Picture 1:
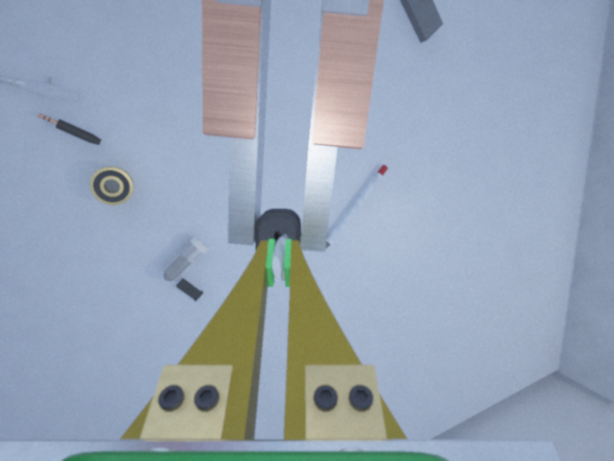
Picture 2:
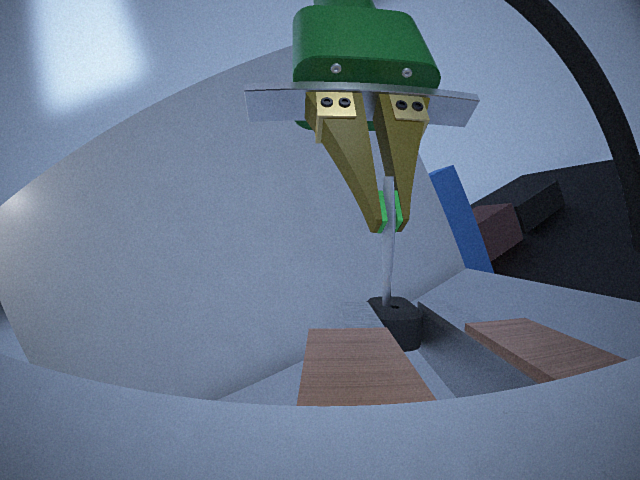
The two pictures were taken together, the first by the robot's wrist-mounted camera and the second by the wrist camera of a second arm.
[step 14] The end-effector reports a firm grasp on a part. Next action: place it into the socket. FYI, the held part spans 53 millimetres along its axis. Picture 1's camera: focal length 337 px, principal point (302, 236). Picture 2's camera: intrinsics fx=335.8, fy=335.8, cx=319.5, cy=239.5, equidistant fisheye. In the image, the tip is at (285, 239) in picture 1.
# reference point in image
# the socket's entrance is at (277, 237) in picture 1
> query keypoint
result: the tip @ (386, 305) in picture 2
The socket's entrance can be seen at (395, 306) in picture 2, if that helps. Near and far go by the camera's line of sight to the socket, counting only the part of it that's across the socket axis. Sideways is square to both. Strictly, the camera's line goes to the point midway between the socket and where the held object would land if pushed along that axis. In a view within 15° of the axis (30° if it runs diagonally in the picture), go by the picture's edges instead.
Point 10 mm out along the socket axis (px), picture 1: (275, 242)
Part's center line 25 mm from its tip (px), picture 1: (282, 250)
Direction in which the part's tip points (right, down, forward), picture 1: [0.00, -0.16, 0.99]
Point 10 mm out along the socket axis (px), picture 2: (396, 283)
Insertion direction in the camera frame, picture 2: [0.00, 1.00, 0.08]
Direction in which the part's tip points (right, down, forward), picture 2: [0.02, 0.99, 0.17]
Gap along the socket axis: 0 mm
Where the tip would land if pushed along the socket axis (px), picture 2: (386, 306)
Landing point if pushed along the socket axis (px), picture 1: (285, 239)
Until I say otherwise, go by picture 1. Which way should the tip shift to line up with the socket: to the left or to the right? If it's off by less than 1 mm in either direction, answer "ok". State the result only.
Left
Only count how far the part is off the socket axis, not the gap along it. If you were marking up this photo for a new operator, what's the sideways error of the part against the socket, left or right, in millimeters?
Right, 4 mm
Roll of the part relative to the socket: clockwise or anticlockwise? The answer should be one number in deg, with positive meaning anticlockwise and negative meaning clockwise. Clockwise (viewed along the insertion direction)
7
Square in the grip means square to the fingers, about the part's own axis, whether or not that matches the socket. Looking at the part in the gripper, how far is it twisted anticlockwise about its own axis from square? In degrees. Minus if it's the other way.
7
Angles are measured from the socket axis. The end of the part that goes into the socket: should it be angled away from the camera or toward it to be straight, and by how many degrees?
Toward the camera, 5°
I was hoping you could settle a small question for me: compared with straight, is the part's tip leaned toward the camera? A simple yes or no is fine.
No
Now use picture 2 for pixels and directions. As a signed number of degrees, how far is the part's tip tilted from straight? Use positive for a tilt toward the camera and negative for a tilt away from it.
-5°
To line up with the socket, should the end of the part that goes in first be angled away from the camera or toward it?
toward
